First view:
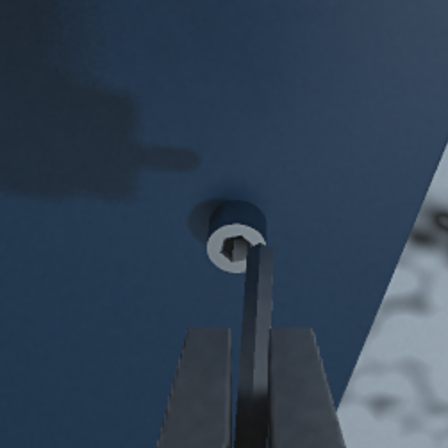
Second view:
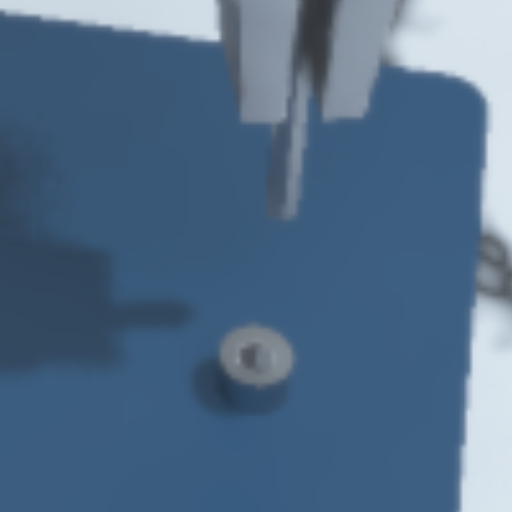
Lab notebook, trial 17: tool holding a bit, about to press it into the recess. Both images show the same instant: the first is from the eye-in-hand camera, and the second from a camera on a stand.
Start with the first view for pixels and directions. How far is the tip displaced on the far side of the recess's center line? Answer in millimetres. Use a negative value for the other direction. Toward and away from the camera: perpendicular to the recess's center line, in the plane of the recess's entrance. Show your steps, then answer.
The first view: tip at (260, 253), recess at (236, 248)
The second view: tip at (280, 210), recess at (256, 355)
Let g be the gap along the axis, d the offset away from the first view's camera, and s the offset to the right in the first view
s ≈ 3.1 mm
In the first view it looks 0.4 mm out along the axis: 0.61 g + 0.79 d - 0.01 s = 0.4
In the second view it looks 16.4 mm out along the axis: 0.61 g - 0.77 d + 0.19 s = 16.4
Solving: g = 13.5 mm, d = -9.9 mm
Answer: -9.9

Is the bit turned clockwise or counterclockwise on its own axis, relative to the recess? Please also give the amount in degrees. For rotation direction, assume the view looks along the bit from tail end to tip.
Counterclockwise, 16°
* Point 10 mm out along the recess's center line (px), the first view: (234, 297)
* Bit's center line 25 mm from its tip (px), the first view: (252, 407)
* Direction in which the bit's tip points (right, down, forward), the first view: [0.05, -0.41, 0.91]
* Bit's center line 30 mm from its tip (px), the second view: (297, 33)
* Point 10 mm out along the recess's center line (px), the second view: (263, 300)
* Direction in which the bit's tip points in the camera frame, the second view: [0.03, 0.74, 0.67]
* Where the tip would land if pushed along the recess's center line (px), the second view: (271, 284)
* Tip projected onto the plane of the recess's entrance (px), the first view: (261, 190)
